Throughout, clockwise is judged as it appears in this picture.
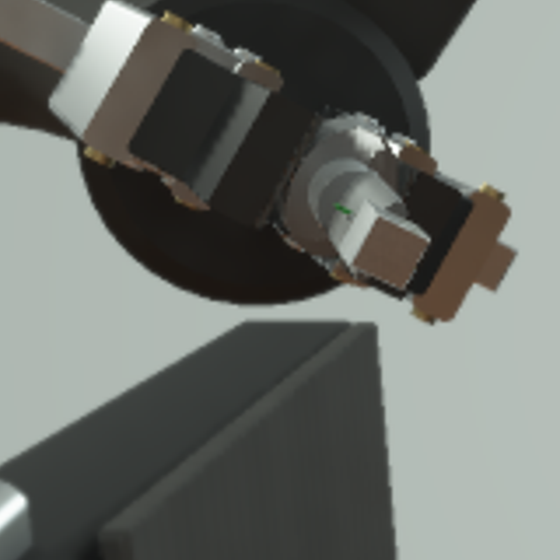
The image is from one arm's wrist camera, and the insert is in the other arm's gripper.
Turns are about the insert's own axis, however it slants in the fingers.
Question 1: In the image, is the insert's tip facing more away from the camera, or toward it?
toward
